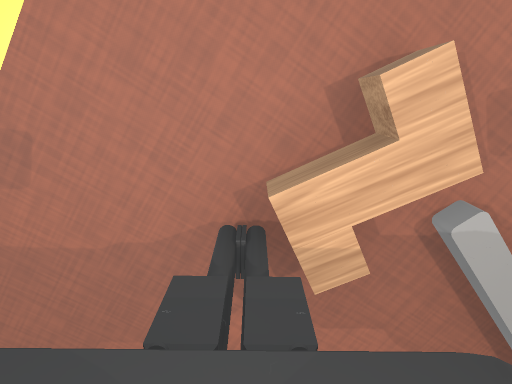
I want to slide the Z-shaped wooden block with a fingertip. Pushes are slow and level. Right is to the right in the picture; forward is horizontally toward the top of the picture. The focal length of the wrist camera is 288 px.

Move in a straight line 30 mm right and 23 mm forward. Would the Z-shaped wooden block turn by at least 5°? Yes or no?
No
